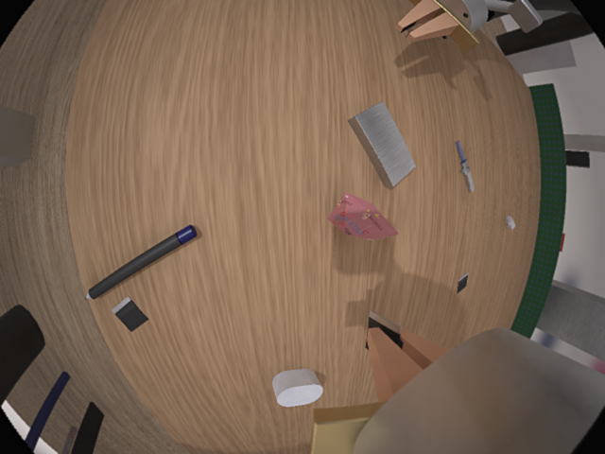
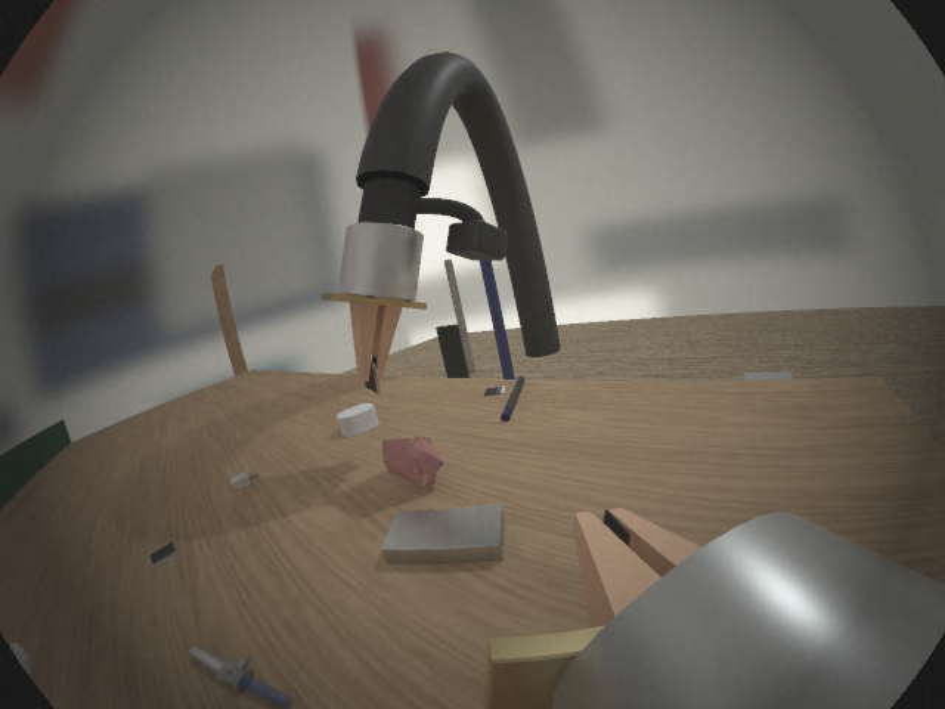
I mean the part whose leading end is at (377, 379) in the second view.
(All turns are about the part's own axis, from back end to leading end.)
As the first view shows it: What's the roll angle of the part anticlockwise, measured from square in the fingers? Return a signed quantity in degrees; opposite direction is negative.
17
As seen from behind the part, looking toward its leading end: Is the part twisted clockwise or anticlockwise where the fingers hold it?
Clockwise
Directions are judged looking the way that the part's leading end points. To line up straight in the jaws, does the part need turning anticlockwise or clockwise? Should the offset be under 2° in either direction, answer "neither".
Anticlockwise
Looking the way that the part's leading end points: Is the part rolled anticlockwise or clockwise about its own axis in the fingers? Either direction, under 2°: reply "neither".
Clockwise
